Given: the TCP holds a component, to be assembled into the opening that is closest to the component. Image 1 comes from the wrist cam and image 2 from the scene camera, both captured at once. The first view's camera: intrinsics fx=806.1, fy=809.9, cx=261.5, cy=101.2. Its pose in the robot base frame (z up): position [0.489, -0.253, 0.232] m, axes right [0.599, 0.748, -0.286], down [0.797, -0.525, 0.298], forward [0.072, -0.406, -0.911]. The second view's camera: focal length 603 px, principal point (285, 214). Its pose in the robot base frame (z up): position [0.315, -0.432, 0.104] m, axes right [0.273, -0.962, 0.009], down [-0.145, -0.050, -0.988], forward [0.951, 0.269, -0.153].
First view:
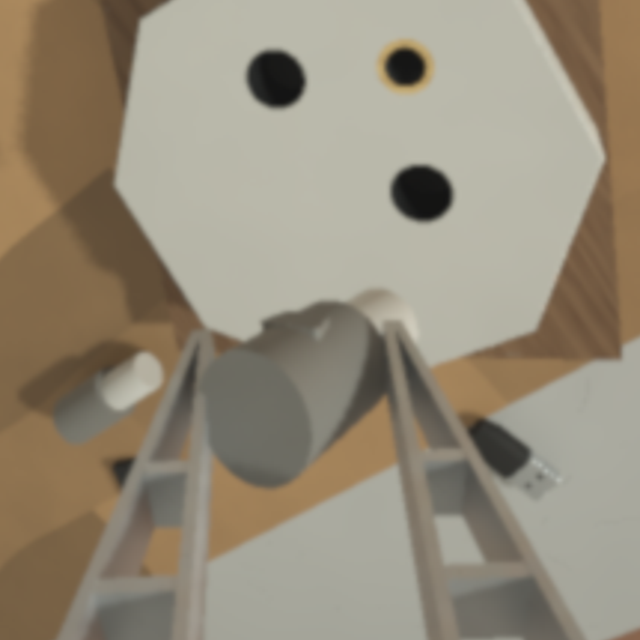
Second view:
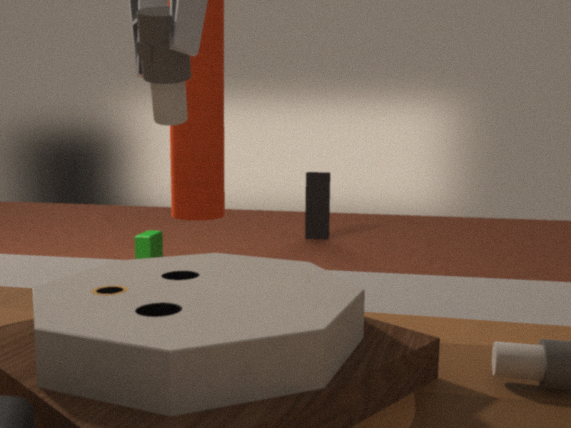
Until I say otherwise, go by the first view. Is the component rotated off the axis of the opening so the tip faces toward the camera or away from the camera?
away
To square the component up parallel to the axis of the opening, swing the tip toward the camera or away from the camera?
toward
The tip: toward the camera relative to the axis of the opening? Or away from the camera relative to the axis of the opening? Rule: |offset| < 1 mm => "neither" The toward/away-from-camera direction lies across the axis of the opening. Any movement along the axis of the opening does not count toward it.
toward
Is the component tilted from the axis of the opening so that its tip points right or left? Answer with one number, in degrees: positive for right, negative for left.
18
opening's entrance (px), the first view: (421, 193)
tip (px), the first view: (383, 324)
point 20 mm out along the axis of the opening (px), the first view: (412, 227)
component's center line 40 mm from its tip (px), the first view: (264, 409)
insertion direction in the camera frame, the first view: [0.29, -0.30, 0.91]
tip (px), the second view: (170, 119)
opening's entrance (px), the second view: (180, 275)
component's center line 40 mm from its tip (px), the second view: (162, 20)
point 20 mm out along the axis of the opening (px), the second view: (179, 229)
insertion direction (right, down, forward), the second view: [-0.01, 0.99, 0.15]
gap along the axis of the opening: 66.6 mm
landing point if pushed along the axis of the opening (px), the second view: (174, 276)
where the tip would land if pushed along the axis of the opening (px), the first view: (421, 182)
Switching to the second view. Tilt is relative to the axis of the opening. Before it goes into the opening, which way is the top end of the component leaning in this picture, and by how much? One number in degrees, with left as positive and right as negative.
3°
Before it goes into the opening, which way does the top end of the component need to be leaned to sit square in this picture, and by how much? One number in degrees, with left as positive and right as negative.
-3°
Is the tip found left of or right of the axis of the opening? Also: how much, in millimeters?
left, 2.8 mm
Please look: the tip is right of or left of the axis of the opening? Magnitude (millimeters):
left, 2.8 mm
